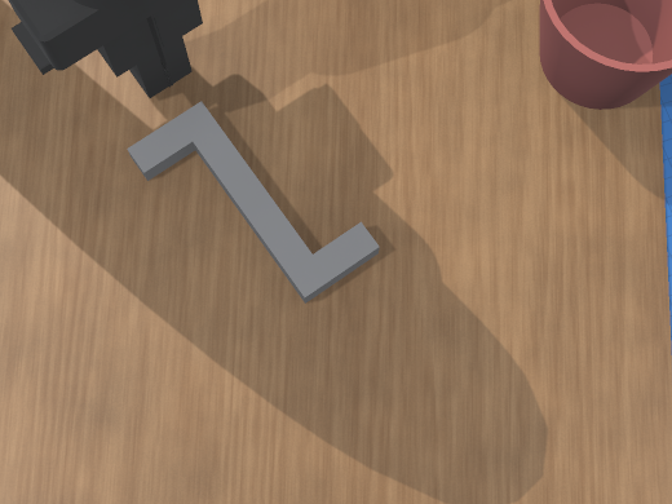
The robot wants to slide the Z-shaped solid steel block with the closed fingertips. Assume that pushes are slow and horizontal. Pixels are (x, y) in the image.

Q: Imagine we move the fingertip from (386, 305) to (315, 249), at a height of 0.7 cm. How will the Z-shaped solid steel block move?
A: It slides along with almost no turn.
